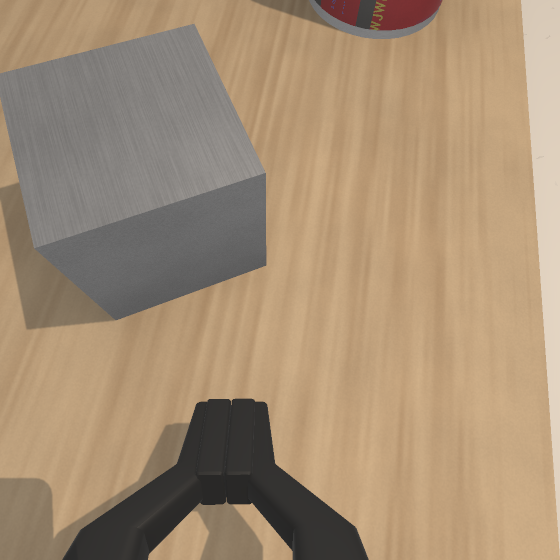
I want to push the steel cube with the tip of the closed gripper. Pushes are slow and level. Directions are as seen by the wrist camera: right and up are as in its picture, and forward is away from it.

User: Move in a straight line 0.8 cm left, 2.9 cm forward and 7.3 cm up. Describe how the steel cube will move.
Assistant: It slides, and turns counterclockwise by about 25° (seen from above).

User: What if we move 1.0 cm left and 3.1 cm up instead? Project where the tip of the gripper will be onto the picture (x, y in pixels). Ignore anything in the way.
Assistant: [195, 302]

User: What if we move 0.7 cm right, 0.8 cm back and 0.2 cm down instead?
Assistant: [253, 430]
